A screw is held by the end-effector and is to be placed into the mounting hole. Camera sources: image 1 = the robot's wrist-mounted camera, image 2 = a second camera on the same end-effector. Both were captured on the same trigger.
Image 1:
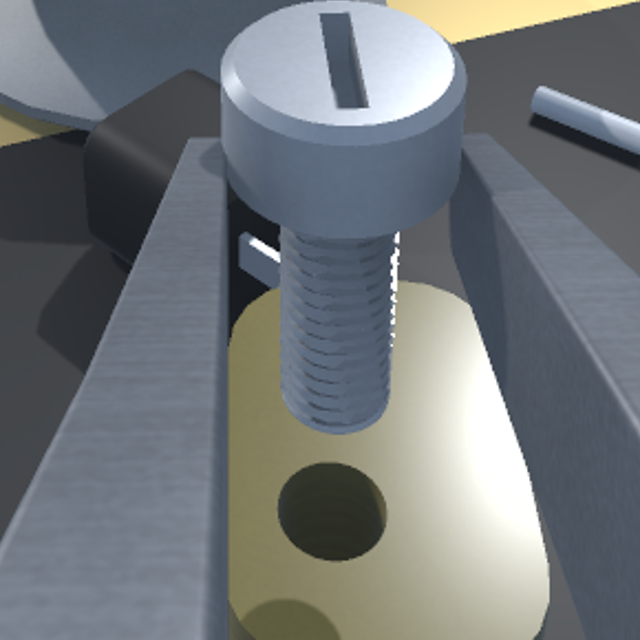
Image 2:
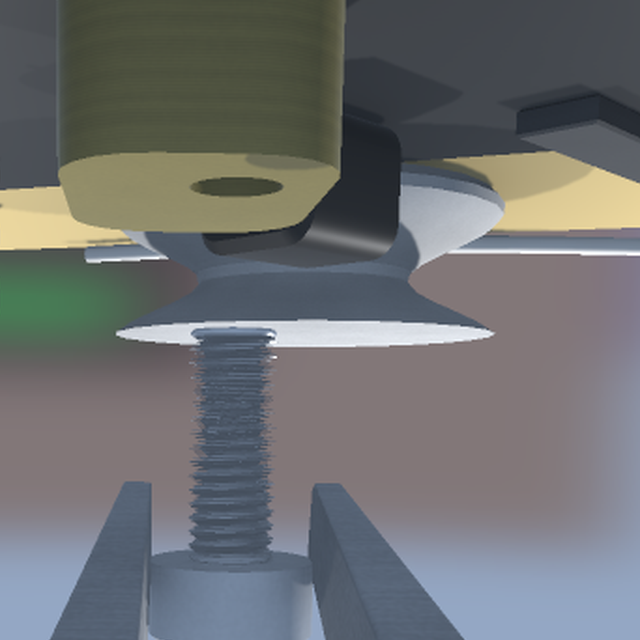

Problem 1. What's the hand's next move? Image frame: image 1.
It's lined up and straight, so push it straight in.
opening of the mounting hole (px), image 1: (332, 509)
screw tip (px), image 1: (335, 391)
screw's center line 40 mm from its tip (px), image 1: (342, 80)
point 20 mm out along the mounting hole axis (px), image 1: (335, 380)
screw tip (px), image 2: (233, 330)
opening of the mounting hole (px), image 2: (236, 187)
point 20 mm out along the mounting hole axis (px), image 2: (233, 341)
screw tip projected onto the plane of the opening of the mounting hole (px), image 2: (236, 187)
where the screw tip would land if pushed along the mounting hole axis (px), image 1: (332, 509)
